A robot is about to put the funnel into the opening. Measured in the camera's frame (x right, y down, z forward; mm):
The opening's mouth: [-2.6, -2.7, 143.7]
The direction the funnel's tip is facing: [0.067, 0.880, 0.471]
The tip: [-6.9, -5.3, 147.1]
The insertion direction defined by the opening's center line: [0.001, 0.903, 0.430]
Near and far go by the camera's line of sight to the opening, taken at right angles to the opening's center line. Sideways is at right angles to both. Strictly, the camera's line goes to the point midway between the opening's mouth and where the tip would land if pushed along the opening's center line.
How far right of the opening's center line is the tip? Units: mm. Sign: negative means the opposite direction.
-4.1
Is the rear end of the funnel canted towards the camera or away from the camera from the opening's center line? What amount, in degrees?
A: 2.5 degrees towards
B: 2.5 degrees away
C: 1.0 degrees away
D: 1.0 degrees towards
A
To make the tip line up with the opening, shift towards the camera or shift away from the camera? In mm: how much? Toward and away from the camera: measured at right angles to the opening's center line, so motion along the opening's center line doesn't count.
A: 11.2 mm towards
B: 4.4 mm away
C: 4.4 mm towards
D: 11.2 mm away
C
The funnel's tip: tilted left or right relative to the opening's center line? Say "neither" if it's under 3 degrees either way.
Right
